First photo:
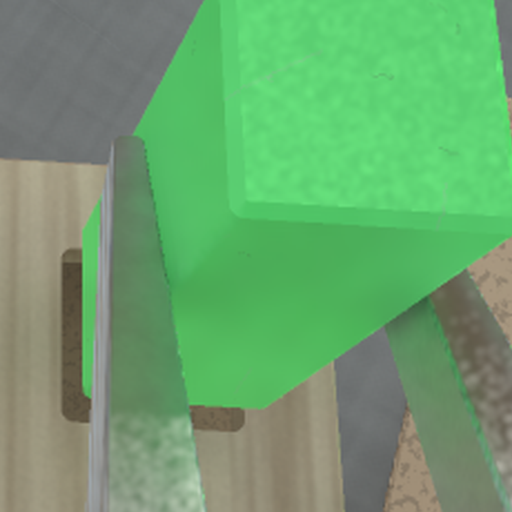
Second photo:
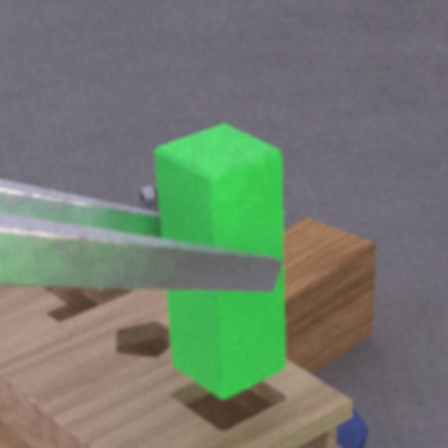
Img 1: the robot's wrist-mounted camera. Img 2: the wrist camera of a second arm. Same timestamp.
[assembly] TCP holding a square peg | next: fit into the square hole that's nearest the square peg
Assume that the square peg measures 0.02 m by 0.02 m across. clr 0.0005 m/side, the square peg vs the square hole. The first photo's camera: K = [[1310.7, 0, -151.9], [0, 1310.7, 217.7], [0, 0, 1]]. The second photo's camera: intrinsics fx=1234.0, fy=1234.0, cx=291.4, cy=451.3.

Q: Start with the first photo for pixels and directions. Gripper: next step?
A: It's lined up and straight, so slide it straight in.
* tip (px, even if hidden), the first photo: (171, 316)
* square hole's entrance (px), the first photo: (151, 337)
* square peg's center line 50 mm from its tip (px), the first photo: (335, 128)
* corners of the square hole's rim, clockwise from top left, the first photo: (61, 247), (237, 258), (245, 432), (60, 421)
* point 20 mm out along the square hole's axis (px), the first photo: (197, 285)
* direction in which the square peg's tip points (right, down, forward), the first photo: [-0.01, 0.35, 0.94]
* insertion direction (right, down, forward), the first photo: [-0.02, 0.35, 0.94]
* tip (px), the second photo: (229, 369)
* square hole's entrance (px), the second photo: (228, 396)
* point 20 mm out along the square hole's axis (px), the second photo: (225, 327)
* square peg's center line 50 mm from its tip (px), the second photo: (219, 177)
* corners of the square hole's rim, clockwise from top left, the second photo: (169, 394), (234, 362), (289, 398), (222, 432)
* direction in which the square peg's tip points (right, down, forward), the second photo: [0.01, 0.79, 0.61]
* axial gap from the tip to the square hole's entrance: 8 mm
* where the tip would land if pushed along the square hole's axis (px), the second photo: (230, 396)
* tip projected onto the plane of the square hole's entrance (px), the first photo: (154, 336)
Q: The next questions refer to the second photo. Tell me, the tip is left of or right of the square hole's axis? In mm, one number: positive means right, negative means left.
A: 0
